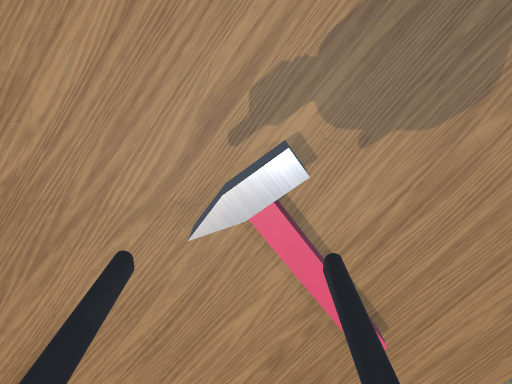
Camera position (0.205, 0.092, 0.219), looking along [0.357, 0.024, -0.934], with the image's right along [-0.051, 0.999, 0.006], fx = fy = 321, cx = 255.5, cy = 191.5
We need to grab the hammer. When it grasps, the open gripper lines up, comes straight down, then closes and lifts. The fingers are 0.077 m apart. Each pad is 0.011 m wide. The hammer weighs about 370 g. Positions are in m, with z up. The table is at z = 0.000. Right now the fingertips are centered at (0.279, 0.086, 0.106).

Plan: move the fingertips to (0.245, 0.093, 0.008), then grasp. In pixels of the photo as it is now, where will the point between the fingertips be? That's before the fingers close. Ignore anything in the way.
(251, 134)

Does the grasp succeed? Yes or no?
No

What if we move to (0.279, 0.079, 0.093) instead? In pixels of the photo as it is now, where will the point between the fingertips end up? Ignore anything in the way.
(215, 244)

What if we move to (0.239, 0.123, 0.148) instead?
(372, 224)

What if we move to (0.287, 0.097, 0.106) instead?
(254, 278)

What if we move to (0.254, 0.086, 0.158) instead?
(217, 294)

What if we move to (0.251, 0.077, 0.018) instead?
(225, 146)

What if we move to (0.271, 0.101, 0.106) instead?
(268, 245)

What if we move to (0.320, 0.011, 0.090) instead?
(79, 308)

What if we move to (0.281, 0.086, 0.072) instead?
(233, 228)
